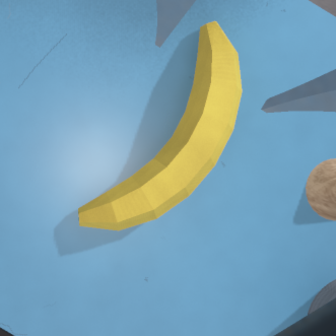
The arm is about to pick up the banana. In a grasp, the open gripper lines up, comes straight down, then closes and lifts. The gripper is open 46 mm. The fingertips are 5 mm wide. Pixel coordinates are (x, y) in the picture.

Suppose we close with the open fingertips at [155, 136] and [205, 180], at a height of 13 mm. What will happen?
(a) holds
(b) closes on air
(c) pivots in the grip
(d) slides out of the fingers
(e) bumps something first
a
